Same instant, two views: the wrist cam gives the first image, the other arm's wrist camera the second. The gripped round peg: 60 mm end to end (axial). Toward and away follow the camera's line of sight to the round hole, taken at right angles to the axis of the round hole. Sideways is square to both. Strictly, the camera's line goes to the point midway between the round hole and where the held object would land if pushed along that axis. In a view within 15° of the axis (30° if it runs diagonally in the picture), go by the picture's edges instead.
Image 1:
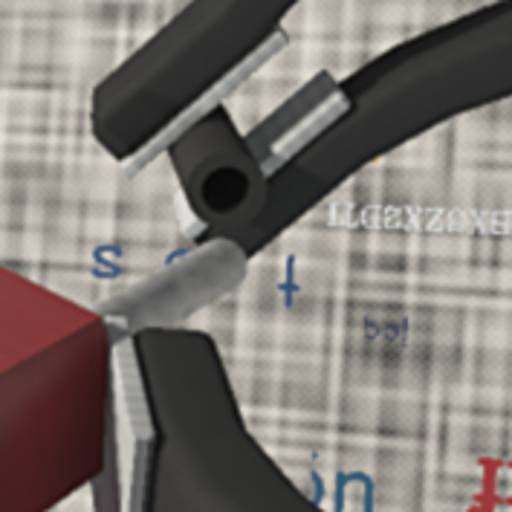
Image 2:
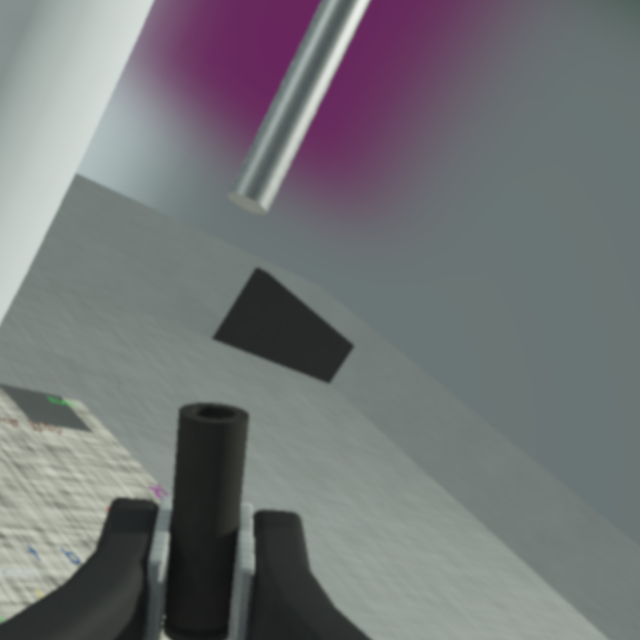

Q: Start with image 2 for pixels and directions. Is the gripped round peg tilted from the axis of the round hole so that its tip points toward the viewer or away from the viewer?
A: toward

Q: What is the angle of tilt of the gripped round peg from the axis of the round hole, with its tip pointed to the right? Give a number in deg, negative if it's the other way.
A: -21

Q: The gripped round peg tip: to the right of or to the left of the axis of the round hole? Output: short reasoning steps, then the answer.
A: Tip at (247, 203), round hole at (214, 412)
Gap along the axis ≈ 22.1 mm
Pushed straight in, it lands at (229, 407)
Its miss has a component of 14.5 px to the right
Scale that way ≈ 9.16 px/mm
Offset = 14.5 / 9.16 = 1.6 mm
Final answer: right

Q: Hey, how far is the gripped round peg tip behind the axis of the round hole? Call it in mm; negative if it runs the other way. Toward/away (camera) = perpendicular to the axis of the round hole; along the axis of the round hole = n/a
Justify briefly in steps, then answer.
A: Image 2: tip at (247, 203), round hole at (214, 412)
Image 1: tip at (222, 264), round hole at (226, 190)
Let g be the gap along the axis, d the offset away from image 2's camera, and s the offset to the right in image 2
s ≈ 1.6 mm
In image 2 it looks 21.9 mm out along the axis: 0.96 g + 0.28 d = 21.9
In image 1 it looks -3.0 mm across the axis (right is positive): -0.96 d - 0.28 s = -3.0
Solving: g = 22.0 mm, d = 2.7 mm
Final answer: 2.7
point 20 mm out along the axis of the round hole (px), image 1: (255, 250)
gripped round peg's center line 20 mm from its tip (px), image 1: (120, 324)
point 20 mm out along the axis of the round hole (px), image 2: (229, 226)
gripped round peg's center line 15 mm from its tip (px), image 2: (309, 75)
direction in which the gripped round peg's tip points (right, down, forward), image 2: [-0.44, 0.90, -0.02]
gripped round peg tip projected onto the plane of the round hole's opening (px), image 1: (194, 196)

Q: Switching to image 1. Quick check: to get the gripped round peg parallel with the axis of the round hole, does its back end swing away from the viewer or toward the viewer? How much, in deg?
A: 15° away

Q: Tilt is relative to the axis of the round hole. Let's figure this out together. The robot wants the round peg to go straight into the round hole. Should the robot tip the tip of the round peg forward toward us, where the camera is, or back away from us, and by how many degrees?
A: Forward toward us, 15 degrees.
